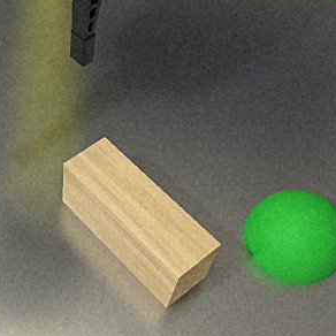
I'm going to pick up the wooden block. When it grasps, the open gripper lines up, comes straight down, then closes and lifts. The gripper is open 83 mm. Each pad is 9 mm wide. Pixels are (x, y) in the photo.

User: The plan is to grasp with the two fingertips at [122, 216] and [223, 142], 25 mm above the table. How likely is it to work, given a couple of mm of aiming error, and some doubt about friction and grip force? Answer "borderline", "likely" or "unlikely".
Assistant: unlikely
